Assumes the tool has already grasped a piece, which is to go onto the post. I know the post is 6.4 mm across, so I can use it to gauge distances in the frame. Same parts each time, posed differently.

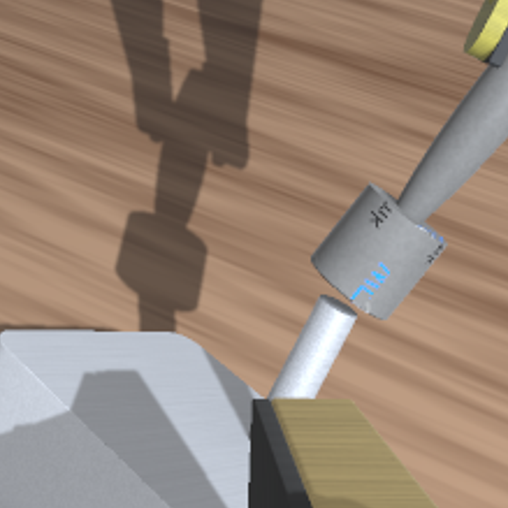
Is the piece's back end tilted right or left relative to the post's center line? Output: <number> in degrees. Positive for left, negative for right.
-11
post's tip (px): (338, 305)
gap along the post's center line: 3.0 mm

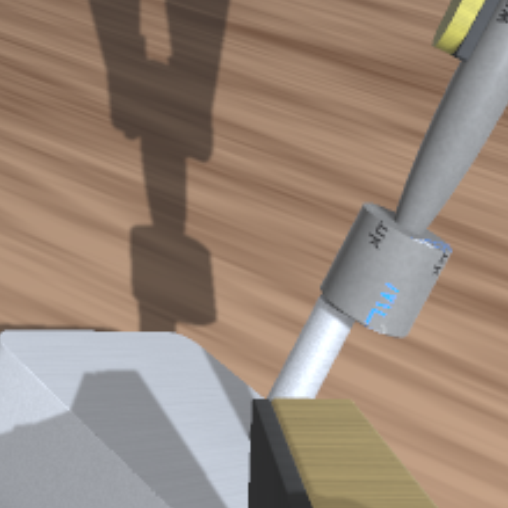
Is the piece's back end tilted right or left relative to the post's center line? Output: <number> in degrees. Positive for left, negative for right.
0
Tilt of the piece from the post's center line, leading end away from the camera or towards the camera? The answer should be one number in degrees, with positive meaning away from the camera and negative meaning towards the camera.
1
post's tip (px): (338, 305)
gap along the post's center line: 1.0 mm

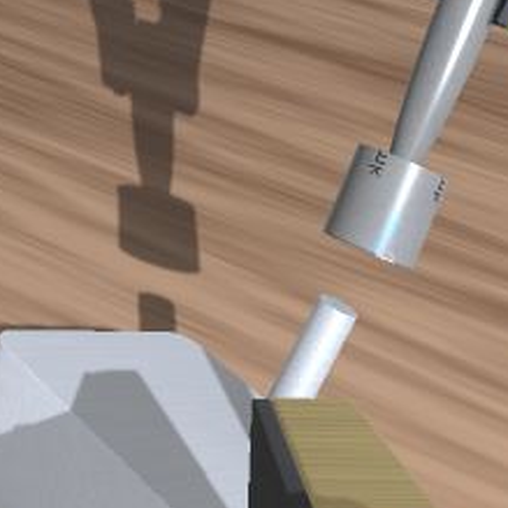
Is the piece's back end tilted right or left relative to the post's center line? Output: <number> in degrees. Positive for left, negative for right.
5
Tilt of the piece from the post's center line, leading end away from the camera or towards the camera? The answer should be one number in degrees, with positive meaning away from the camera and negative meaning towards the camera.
-10
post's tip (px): (338, 305)
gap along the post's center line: 9.1 mm

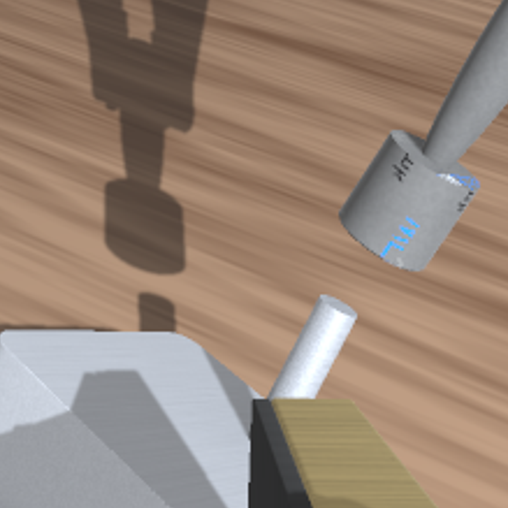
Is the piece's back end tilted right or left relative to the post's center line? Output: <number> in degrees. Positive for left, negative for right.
-6
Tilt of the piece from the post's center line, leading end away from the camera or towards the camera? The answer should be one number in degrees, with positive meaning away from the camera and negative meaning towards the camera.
8
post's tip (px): (338, 305)
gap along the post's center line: 12.8 mm

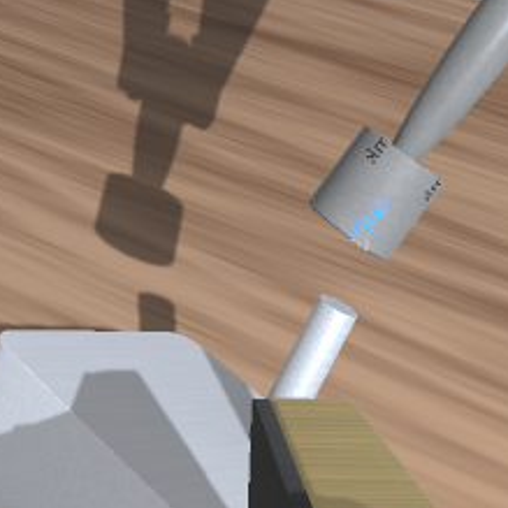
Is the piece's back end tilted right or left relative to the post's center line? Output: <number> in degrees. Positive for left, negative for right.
-9
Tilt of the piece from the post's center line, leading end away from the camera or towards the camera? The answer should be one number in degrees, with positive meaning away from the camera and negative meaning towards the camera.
-5
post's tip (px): (338, 305)
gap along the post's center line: 10.8 mm

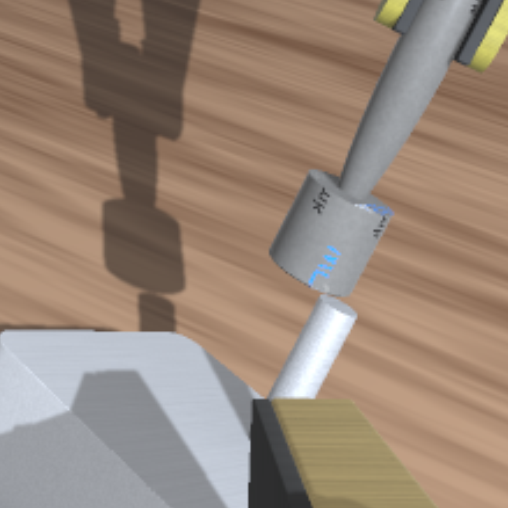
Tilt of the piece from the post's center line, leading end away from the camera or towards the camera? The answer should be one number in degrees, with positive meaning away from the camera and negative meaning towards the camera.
3
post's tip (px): (338, 305)
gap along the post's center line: 0.5 mm

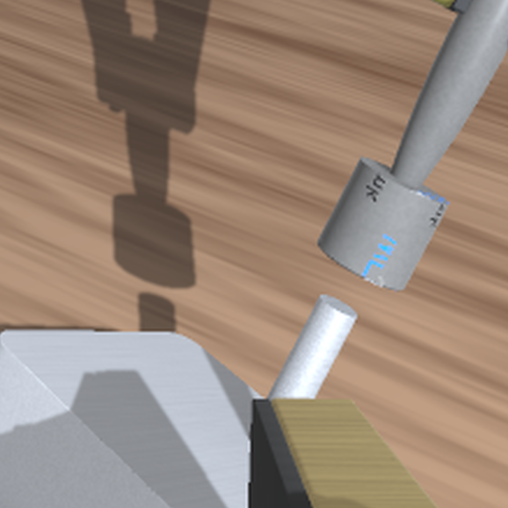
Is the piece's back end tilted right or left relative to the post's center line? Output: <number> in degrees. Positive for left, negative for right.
0
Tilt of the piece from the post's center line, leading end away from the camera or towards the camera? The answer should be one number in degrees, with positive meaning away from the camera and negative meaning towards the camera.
0
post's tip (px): (338, 305)
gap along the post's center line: 7.0 mm

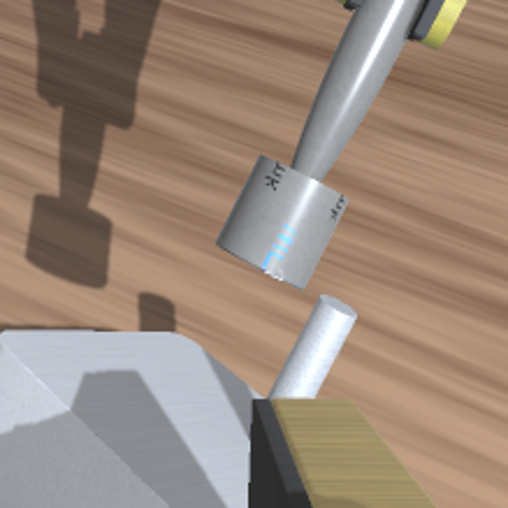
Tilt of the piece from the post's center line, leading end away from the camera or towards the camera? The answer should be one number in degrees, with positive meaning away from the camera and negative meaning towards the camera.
-12
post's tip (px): (338, 305)
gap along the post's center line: 1.6 mm
